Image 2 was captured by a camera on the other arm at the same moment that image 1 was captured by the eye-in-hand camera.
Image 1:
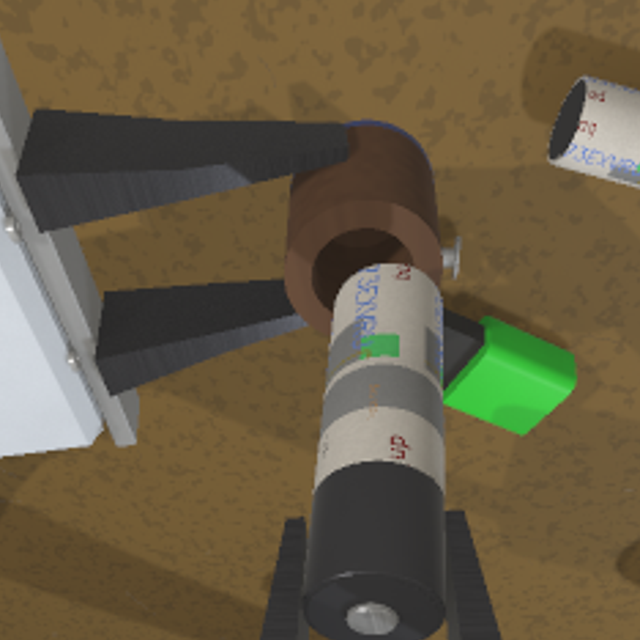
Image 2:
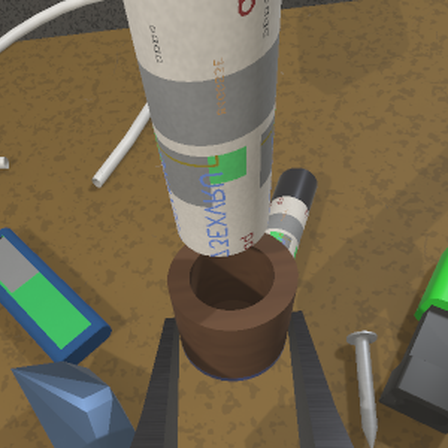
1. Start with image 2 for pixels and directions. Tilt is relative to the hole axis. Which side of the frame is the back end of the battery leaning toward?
Left

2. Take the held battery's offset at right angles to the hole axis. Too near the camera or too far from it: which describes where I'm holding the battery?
Too far from it.

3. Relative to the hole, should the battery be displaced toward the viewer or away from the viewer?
Toward the viewer

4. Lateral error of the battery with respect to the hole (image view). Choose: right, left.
Left

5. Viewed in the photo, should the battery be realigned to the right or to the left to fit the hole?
Right

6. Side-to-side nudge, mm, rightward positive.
1.7 mm

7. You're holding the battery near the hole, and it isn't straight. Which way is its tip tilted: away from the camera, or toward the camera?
away

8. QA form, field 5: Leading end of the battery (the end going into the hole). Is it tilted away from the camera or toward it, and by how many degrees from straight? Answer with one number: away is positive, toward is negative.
3°

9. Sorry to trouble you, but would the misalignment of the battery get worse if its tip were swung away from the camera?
Yes
